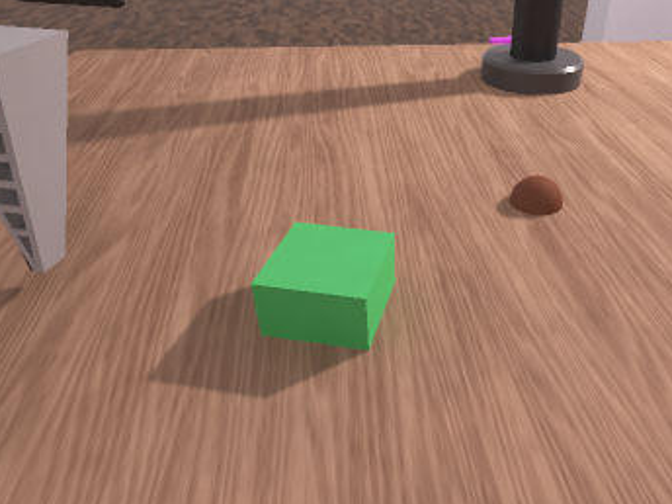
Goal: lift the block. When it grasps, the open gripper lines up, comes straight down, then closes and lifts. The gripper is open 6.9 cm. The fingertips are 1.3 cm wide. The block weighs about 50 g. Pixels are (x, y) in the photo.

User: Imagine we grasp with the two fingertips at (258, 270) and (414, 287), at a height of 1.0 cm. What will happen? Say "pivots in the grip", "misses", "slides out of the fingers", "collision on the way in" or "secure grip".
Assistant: secure grip
